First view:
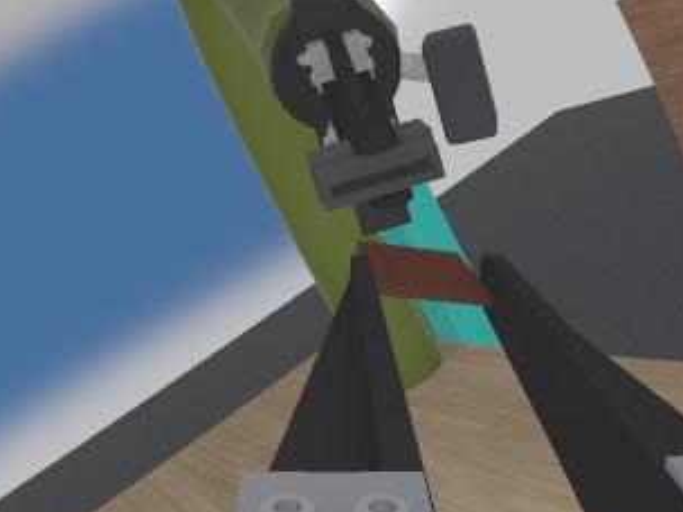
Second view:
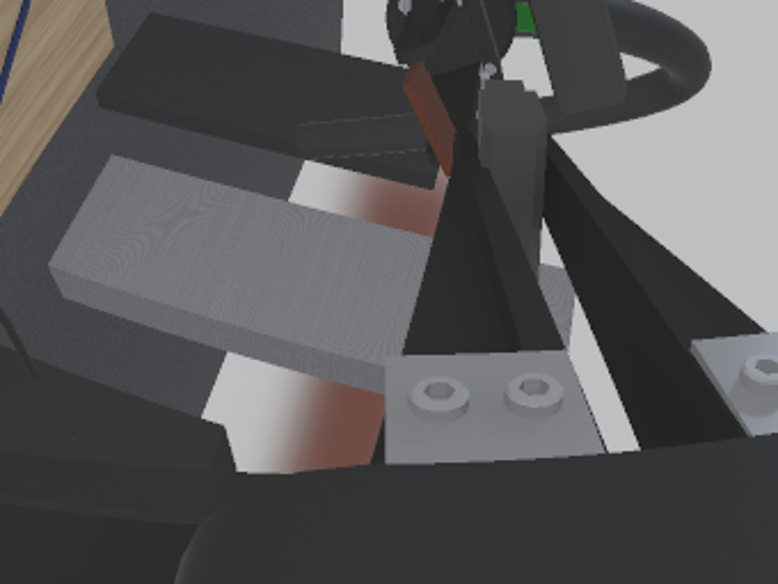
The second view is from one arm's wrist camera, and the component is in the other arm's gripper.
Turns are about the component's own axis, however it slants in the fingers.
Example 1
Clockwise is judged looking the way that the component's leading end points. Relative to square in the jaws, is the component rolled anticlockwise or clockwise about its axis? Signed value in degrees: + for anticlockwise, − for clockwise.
-8
